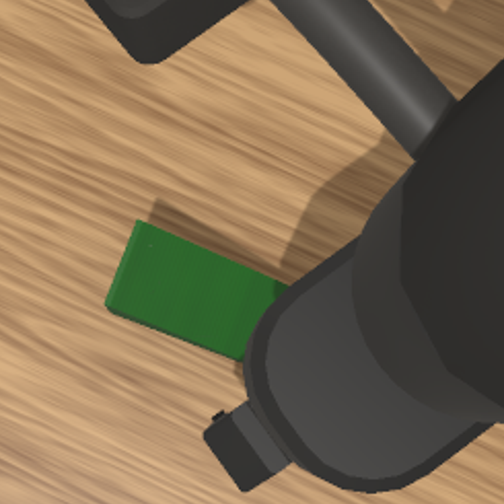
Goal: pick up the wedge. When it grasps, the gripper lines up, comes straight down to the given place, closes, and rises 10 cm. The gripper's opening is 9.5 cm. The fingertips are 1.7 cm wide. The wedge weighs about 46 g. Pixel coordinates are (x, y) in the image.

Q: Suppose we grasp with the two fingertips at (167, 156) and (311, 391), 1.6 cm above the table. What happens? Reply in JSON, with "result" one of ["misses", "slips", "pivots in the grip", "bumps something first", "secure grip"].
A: {"result": "slips"}
